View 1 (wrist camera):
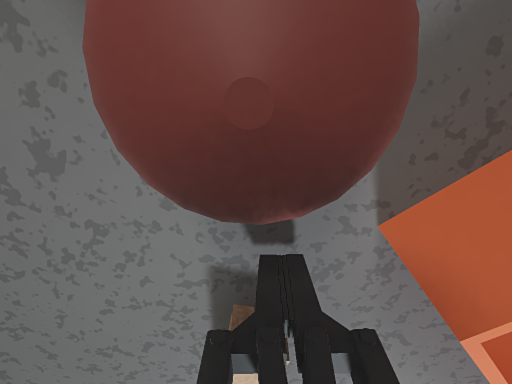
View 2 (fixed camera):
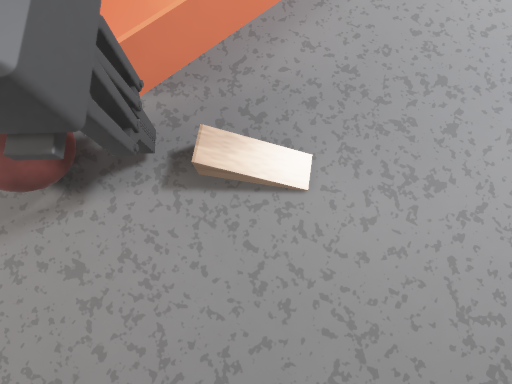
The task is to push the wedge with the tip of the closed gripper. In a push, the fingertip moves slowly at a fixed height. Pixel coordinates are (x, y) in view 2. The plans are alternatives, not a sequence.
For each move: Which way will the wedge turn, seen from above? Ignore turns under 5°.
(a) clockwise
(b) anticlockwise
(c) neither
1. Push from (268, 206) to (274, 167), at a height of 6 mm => b
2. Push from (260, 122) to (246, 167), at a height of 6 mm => a
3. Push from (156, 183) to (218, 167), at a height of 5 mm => c
